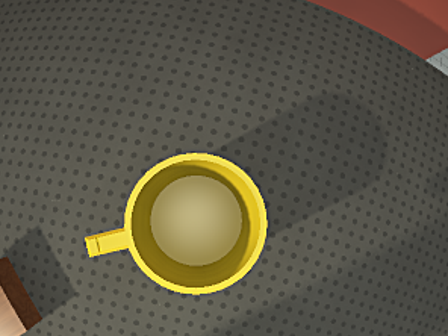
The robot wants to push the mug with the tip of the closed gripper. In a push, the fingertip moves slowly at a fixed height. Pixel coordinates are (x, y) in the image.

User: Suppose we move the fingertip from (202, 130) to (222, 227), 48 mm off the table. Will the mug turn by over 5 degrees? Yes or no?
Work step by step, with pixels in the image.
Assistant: In the image, it goes mostly down.
The center of mass is at (186, 223).
The push's line passes right of the center of mass.
Pushing down, right of the center of mass, turns it clockwise.
Answer: Yes
